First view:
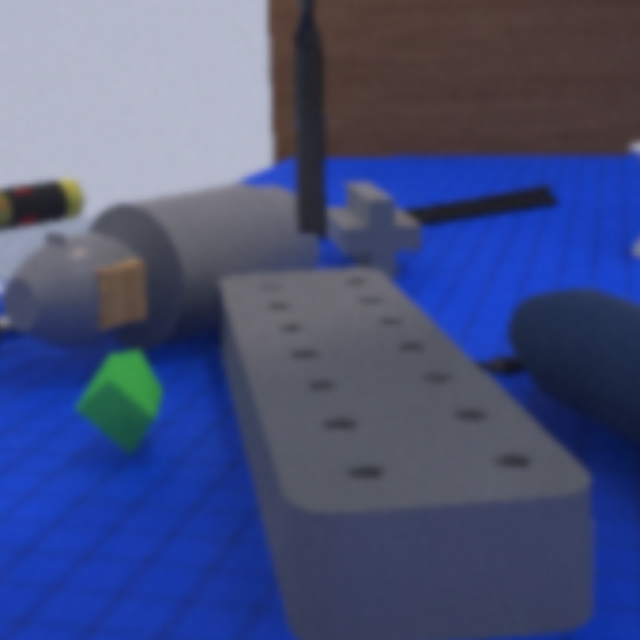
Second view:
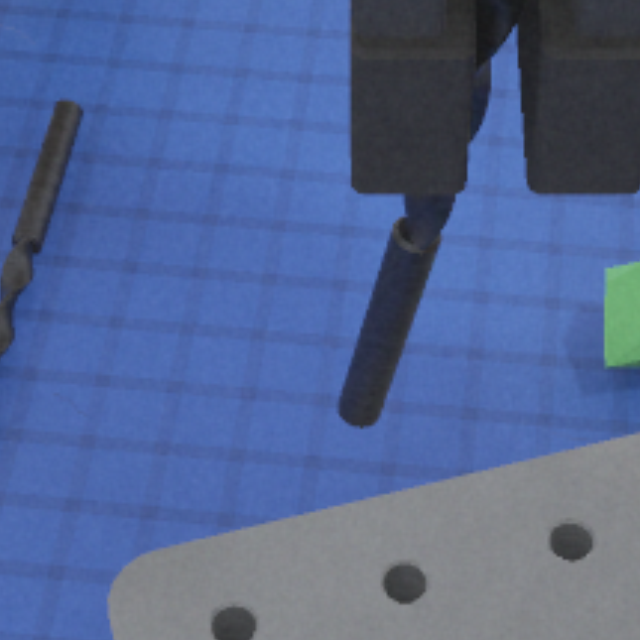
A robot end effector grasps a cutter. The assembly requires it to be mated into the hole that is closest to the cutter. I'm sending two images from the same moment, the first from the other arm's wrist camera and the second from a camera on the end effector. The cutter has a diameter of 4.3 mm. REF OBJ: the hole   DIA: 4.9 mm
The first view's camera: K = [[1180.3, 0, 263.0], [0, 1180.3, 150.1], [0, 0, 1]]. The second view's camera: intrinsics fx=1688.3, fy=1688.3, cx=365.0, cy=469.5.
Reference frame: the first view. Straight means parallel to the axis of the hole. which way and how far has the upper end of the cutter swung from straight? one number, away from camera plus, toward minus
+11.1°
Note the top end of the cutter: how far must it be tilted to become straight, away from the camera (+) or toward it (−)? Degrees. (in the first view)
-11.1°
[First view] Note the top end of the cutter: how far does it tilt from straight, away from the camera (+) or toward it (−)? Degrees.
11.1°
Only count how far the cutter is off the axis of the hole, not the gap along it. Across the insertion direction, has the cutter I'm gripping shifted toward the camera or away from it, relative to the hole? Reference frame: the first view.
It has shifted toward the camera.
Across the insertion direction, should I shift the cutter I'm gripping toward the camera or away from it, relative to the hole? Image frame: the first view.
I should shift it away from the camera.
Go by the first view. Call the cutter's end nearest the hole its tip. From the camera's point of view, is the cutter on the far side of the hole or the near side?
The near side
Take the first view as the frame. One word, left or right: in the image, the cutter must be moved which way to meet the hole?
right
